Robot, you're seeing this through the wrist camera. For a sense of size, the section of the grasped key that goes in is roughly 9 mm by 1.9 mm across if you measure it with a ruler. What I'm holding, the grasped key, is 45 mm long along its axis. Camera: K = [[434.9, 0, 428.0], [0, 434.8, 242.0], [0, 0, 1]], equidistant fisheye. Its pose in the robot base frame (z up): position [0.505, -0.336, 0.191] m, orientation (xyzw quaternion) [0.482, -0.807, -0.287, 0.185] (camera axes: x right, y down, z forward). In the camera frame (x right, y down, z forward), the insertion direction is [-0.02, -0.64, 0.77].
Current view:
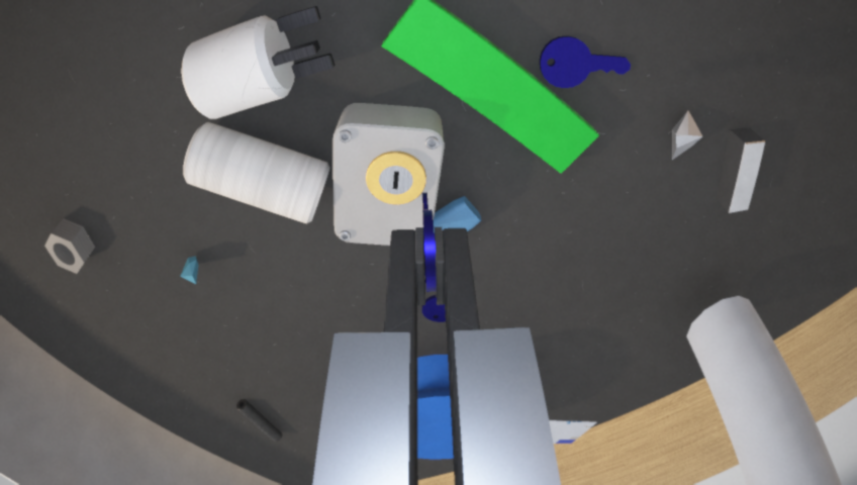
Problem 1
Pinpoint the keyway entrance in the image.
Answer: (395, 180)
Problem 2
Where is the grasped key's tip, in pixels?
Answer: (424, 198)
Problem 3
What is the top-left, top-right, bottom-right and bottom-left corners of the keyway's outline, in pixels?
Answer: (394, 171), (399, 171), (397, 189), (392, 188)
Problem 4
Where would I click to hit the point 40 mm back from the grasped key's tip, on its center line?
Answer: (430, 264)
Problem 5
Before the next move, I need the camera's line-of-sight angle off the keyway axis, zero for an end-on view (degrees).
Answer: 32 degrees
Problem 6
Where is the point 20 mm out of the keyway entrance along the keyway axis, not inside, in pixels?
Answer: (394, 206)
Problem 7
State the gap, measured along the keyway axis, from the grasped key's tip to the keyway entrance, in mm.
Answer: 31 mm
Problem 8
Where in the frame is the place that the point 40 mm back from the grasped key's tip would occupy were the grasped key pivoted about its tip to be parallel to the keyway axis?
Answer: (426, 273)
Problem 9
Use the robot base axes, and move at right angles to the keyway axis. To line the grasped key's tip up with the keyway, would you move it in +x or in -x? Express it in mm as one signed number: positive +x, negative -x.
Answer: -4
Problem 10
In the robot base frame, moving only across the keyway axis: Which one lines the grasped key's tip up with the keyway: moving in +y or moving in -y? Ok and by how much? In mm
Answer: +y, 16 mm
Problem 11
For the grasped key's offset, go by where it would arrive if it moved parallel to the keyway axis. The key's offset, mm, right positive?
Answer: 12 mm
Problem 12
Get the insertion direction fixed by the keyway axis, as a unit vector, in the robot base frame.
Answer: [0.00, 0.00, -1.00]
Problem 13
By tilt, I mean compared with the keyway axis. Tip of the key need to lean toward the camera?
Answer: Yes
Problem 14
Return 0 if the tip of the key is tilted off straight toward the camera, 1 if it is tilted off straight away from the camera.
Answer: 1
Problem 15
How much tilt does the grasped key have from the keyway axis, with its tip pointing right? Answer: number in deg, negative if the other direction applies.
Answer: -1
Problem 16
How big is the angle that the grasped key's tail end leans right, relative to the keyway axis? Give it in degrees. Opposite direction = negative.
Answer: 1
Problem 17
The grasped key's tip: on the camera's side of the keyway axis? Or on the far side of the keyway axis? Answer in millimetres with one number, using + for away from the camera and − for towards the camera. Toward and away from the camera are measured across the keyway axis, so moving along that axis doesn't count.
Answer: -12
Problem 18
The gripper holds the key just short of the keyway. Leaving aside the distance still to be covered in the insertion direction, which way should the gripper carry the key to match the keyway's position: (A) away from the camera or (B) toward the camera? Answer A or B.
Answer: A
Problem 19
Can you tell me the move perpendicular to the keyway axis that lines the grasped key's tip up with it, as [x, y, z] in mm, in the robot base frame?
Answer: [-4.0, 16.0, 0.0]
